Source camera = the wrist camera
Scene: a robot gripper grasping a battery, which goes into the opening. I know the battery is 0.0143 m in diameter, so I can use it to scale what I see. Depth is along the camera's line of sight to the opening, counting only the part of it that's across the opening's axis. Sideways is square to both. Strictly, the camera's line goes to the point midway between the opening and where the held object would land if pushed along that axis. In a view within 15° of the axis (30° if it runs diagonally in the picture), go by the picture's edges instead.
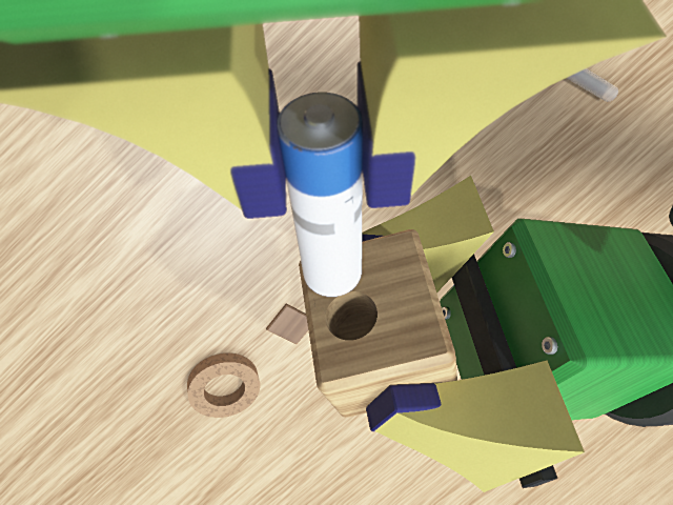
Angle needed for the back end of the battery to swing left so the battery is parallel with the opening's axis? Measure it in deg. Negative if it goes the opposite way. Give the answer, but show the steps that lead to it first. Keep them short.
Tip at [332, 271]
50 mm back along its center line: [319, 120]
If it were straight, that would be at [264, 127]
The difference has a component of 52.6 px right
At about 6.04 px/mm, that's 52.6 / 6.04 = 8.7 mm
Its back end leans asin(8.7 / 50) = 10° that way, so its tip points left
=> +10
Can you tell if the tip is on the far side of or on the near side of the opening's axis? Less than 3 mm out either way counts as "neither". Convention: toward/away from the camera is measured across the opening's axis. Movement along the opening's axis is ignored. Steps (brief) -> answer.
Tip at [332, 271], opening at [351, 315]
Gap along the axis ≈ 23.1 mm
Pushed straight in, it lands at [350, 309]
Its miss has a component of 5.2 px to the far side
Scale that way ≈ 3.18 px/mm
Offset = 5.2 / 3.18 = 1.6 mm
=> neither
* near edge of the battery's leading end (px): [343, 294]
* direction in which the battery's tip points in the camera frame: [0.04, 0.53, 0.85]
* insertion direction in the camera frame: [0.22, 0.51, 0.83]
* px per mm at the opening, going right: 3.5
